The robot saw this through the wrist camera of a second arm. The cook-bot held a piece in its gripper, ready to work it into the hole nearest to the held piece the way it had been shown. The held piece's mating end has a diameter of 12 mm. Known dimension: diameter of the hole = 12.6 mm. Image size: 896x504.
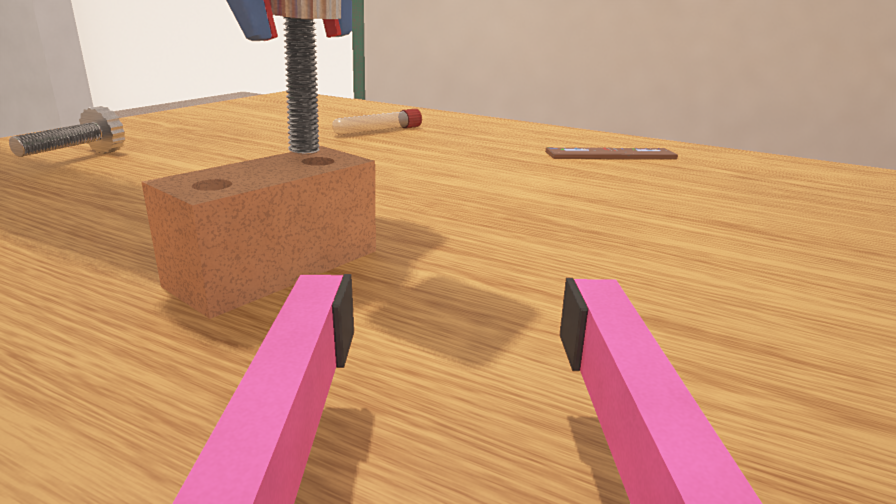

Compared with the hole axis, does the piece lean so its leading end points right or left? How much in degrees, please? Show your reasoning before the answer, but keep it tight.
Leading end at (304, 150)
50 mm back along its center line: (299, 10)
If it were straight, that would be at (295, 10)
The difference has a component of 3.8 px right
At about 2.96 px/mm, that's 3.8 / 2.96 = 1.3 mm
Its tail end leans asin(1.3 / 50) = 1° that way, so its leading end points left
Answer: Left, 1°
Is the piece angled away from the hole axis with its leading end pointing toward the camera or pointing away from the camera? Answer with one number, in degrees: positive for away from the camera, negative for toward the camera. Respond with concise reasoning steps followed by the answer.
If it were straight, the piece would be seen about 76° from end-on
It's seen about 74° from end-on
Its tail end leans 76 - 74 = 2° toward the camera, so its leading end points away from the camera
Answer: 2
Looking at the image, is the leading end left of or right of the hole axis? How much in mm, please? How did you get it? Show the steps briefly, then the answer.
Leading end at (304, 150), hole at (318, 161)
Gap along the axis ≈ 4.0 mm
Pushed straight in, it lands at (304, 160)
Its miss has a component of 13.4 px left
Scale that way ≈ 2.63 px/mm
Offset = 13.4 / 2.63 = 5.1 mm
Answer: Left, 5.1 mm
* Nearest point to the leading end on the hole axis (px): (317, 151)
